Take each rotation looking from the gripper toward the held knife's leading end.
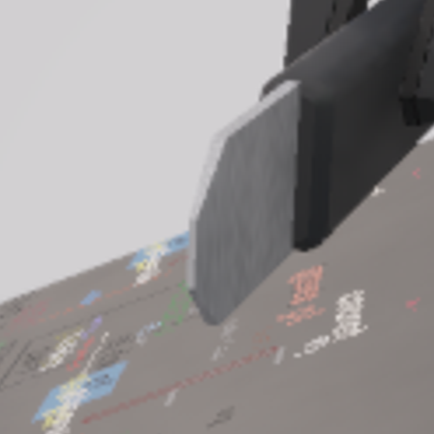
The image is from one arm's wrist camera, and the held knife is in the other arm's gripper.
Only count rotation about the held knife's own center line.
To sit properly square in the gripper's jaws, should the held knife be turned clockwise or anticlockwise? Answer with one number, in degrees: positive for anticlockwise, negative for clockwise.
-8
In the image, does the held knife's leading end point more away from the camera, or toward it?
toward
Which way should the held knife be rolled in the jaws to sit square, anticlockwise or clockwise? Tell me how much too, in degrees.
clockwise, 8°
